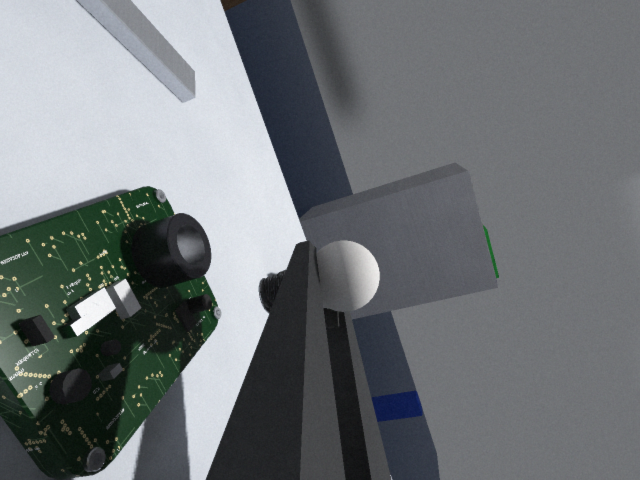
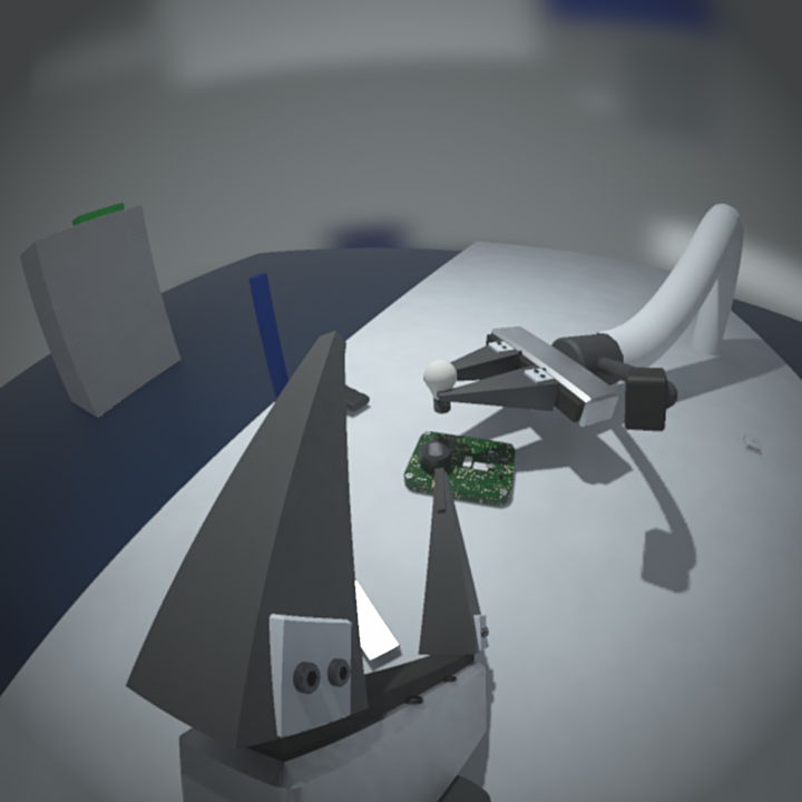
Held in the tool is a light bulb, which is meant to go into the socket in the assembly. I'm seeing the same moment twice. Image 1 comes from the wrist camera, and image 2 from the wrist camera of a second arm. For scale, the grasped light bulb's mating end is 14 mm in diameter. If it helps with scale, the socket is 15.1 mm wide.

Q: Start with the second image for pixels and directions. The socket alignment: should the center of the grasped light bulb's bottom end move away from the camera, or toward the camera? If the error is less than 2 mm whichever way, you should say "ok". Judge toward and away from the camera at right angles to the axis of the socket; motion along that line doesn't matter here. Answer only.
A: Toward
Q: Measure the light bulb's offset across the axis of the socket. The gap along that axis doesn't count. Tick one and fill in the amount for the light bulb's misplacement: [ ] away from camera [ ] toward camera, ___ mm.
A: Away from camera, 26 mm
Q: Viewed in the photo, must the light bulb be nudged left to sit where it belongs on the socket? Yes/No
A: Yes
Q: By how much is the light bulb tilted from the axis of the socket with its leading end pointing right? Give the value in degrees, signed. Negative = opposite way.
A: 4
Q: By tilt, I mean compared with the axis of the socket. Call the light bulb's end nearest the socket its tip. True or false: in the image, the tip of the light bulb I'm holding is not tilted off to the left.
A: True
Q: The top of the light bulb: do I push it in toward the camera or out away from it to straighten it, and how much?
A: In toward the camera, 2 degrees
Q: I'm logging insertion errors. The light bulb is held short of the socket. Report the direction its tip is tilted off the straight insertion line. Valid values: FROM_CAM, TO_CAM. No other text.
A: TO_CAM
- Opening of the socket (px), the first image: [191, 245]
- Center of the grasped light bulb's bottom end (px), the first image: [266, 296]
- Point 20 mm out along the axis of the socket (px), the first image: [240, 229]
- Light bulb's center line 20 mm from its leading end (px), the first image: [318, 282]
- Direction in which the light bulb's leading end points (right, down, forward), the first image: [-0.94, 0.27, 0.21]
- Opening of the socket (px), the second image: [435, 449]
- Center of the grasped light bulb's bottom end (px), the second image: [442, 409]
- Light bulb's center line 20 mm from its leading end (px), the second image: [441, 387]
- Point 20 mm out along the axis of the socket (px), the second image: [436, 428]
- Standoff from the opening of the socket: 18 mm
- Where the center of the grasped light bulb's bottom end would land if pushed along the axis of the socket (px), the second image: [442, 428]
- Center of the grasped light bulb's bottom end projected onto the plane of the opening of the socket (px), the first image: [223, 307]
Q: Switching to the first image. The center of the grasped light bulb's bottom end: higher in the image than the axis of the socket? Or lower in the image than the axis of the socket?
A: Lower
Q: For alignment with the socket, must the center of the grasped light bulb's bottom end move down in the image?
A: No
